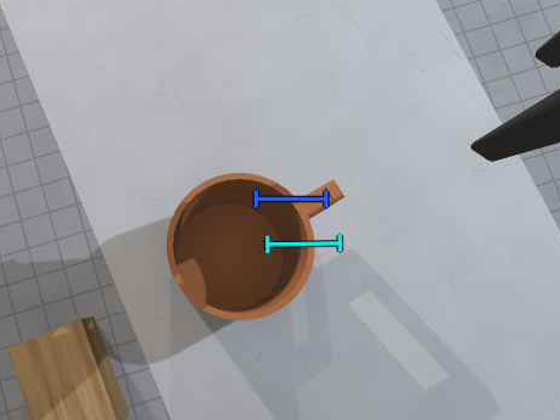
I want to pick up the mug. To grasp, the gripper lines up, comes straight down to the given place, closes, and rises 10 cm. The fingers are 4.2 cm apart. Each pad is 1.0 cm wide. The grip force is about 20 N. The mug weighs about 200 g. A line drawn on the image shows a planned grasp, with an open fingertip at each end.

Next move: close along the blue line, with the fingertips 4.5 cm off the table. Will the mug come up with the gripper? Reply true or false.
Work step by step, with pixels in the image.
Open fingertips: (256, 198) and (326, 199)
Way in: a finger hits the mug at (263, 180).
Answer: false
